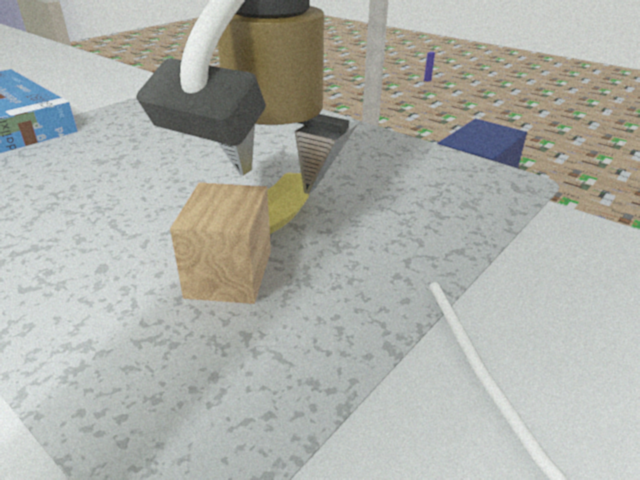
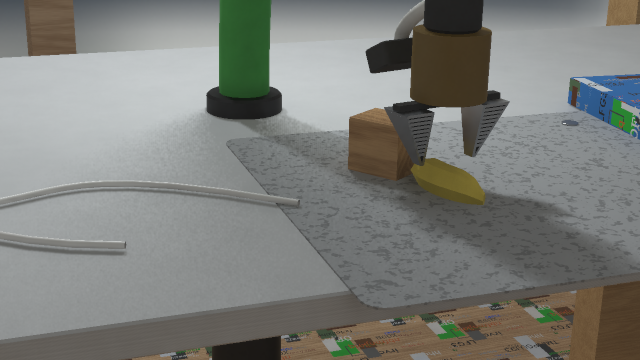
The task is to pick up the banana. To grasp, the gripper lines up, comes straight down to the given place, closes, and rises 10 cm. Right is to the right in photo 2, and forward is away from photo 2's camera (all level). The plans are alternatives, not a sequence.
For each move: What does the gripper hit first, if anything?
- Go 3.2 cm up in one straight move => Nothing
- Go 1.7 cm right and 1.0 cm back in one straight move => Nothing
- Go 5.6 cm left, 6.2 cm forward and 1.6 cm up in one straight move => The block
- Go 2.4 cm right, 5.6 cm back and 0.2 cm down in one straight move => Nothing
